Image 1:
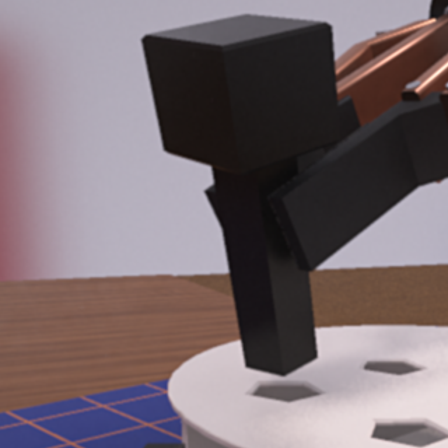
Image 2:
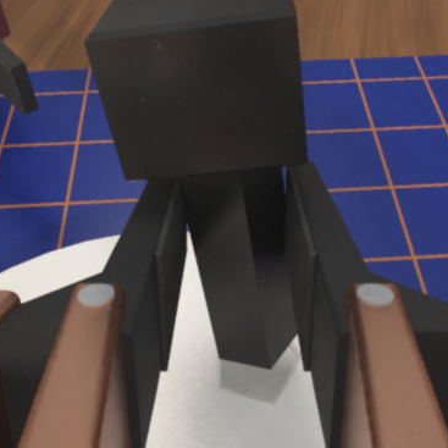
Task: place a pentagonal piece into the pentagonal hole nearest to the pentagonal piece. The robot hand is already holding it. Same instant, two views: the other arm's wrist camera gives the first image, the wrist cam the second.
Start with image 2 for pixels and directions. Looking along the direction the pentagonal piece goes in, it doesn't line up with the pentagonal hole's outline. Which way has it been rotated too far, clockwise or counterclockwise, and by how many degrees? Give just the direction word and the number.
clockwise 2

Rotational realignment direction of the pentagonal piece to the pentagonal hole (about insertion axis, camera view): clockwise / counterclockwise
counterclockwise

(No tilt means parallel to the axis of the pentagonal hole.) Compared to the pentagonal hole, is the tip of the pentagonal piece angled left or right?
Right.

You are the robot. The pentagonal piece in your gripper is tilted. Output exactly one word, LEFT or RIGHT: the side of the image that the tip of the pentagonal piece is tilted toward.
RIGHT

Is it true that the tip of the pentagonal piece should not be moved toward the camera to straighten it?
Yes

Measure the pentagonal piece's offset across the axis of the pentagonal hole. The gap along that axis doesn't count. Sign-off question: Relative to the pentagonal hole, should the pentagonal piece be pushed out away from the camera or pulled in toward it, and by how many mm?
In toward the camera, 1.7 mm

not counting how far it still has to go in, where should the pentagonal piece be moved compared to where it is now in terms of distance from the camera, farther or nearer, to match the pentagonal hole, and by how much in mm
nearer, 1.7 mm
